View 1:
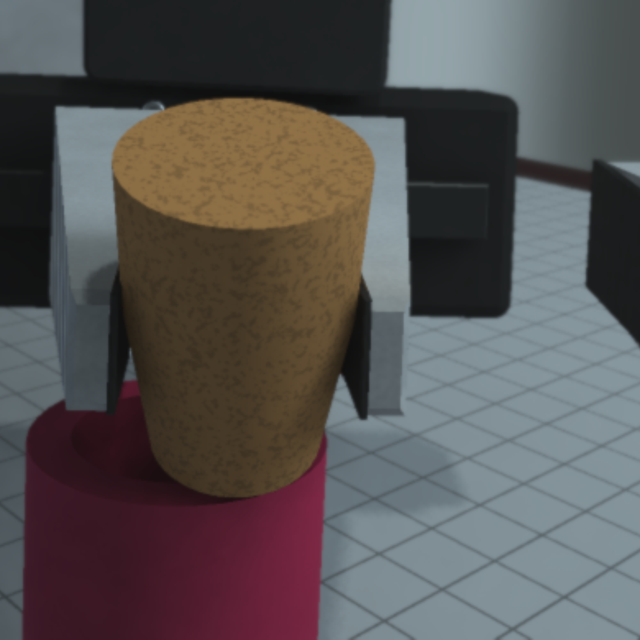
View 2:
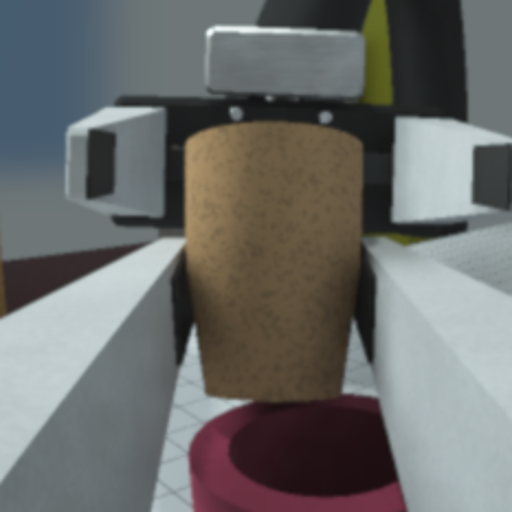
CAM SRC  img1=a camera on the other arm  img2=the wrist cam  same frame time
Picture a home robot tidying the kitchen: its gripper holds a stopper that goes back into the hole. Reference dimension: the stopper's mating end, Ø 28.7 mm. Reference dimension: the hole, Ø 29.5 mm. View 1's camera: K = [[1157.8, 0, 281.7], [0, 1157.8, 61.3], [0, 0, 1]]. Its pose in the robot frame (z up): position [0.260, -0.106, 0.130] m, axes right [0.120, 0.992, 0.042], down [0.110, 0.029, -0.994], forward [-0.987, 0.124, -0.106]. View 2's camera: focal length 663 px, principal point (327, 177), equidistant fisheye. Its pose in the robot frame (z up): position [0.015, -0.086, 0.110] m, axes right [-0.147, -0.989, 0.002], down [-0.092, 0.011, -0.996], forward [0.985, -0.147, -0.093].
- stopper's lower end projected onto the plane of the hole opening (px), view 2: (274, 419)
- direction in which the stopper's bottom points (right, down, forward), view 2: [0.01, 0.97, -0.23]
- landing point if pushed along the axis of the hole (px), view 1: (234, 466)
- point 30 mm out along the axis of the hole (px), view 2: (325, 256)
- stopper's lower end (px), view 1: (235, 432)
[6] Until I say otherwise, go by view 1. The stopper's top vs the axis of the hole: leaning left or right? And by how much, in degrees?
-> left, 1°
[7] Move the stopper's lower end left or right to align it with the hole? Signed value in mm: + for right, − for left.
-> -7.7
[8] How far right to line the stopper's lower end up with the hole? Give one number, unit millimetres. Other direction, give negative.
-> -7.7
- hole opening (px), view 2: (324, 446)
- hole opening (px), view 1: (178, 433)
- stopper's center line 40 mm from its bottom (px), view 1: (243, 166)
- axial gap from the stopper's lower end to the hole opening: 4.6 mm
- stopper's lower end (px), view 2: (273, 394)
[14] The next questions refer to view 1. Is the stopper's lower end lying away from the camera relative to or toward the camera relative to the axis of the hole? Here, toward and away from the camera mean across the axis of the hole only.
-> toward
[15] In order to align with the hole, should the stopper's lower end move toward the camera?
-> no
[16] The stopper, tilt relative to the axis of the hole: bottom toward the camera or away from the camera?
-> away
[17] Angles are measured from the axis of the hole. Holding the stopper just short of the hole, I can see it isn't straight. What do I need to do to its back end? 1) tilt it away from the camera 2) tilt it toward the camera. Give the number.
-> 1
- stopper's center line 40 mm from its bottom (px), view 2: (274, 156)
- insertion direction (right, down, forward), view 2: [0.00, 1.00, 0.09]
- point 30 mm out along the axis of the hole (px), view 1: (185, 223)
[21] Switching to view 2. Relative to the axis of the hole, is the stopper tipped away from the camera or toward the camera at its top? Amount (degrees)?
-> away, 19°
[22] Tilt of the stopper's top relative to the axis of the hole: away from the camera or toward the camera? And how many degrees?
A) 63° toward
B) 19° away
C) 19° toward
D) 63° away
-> B
